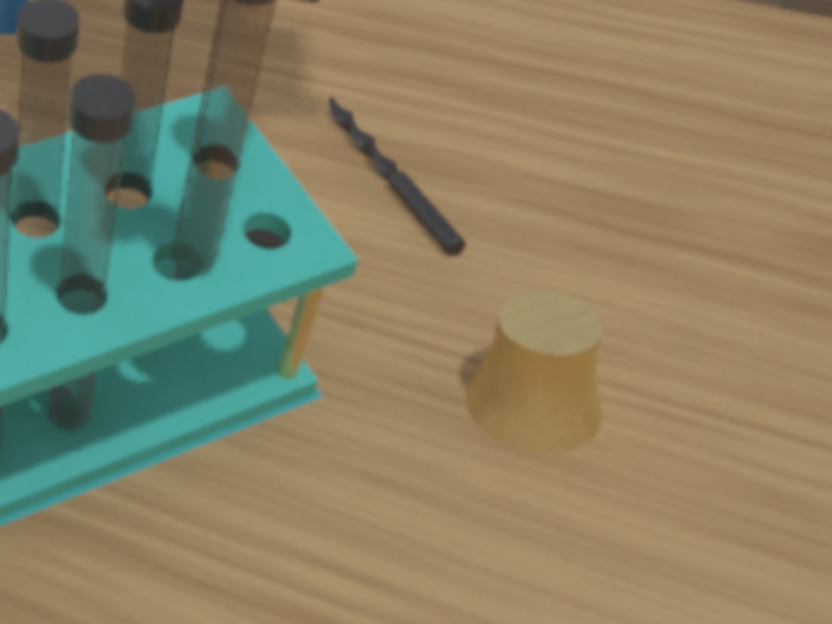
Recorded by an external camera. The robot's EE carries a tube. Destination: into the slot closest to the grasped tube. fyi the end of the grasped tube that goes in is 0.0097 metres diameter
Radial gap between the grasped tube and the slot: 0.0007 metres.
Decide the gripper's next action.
Tilt the tube's tail end 2° away from the viewer, pivoting on its leading end. Shift the tube 3.3 mm to the left and 0.8 mm toward the viewer. Then push it straight in.
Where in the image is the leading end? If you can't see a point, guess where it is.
(193, 257)
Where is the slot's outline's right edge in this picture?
(202, 266)
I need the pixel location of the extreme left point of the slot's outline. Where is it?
(152, 256)
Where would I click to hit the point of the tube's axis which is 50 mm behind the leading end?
(228, 93)
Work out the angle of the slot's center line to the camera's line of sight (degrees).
40°
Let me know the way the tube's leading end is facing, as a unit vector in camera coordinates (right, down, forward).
[-0.09, 0.62, 0.78]
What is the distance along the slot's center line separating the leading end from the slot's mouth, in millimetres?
1.5 mm
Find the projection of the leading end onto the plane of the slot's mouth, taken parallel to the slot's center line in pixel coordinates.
(192, 261)
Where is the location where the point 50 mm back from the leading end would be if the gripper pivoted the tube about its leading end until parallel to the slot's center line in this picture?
(227, 86)
